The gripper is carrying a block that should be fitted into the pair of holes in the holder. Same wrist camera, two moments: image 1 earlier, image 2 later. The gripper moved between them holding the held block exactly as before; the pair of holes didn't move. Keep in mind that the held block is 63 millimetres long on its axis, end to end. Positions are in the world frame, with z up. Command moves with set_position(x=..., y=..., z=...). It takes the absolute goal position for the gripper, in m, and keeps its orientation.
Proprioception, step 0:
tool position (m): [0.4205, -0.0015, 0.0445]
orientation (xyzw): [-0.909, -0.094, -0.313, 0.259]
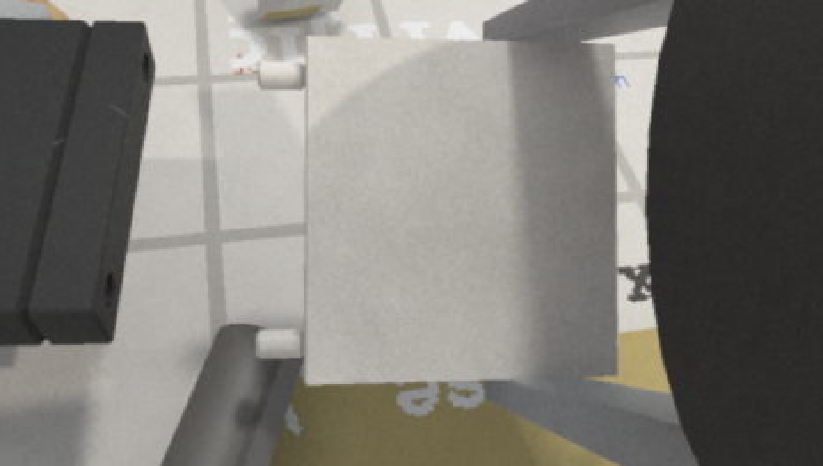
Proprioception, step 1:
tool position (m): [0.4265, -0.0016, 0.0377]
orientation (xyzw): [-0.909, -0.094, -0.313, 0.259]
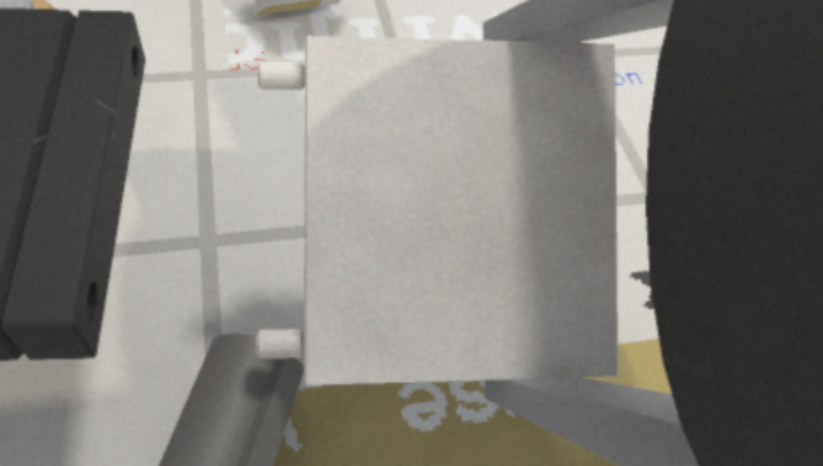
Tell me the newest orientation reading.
[-0.909, -0.094, -0.313, 0.259]
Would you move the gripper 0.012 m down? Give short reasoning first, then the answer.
Now at [0.4265, -0.0016, 0.0377]
Move by [0.0000, 0.0000, -0.0120]
x: 0.4265 + 0.0000 = 0.4265
y: -0.0016 + 0.0000 = -0.0016
z: 0.0377 - 0.0120 = 0.0257
Answer: set_position(x=0.4265, y=-0.0016, z=0.0257)
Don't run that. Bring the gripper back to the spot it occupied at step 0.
set_position(x=0.4205, y=-0.0015, z=0.0445)
